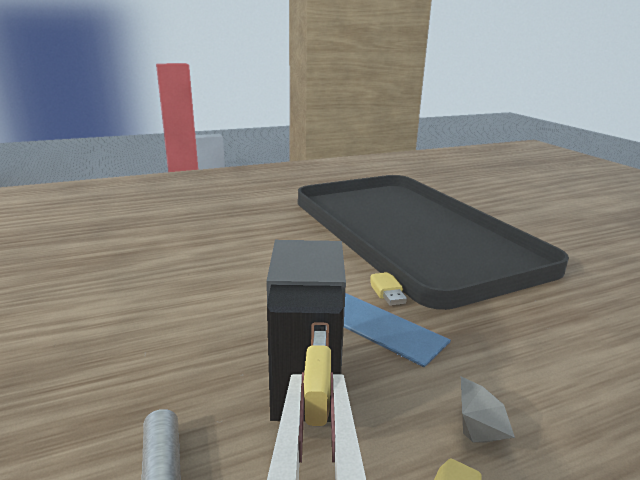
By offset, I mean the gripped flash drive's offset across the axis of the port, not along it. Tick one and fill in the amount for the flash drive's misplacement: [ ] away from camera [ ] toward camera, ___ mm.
Toward camera, 1.7 mm
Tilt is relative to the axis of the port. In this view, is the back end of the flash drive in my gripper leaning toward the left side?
Yes
